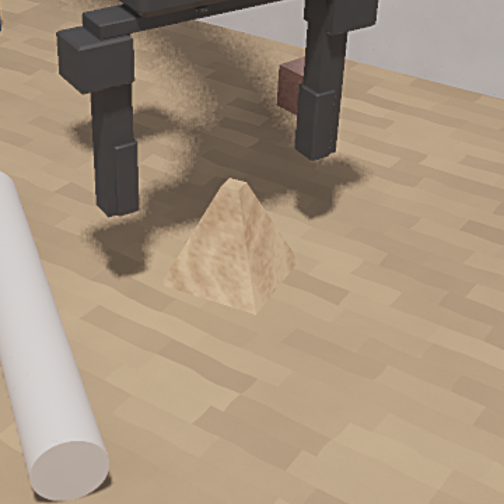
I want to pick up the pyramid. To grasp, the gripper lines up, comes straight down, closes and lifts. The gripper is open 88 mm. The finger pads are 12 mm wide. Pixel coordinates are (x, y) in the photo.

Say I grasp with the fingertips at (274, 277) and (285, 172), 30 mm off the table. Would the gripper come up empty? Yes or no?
Yes
